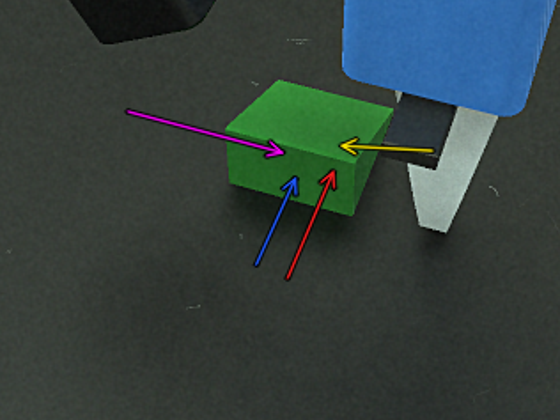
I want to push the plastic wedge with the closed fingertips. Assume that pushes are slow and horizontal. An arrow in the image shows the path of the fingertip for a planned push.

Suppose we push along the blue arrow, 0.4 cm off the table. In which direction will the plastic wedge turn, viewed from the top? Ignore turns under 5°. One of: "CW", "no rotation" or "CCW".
no rotation
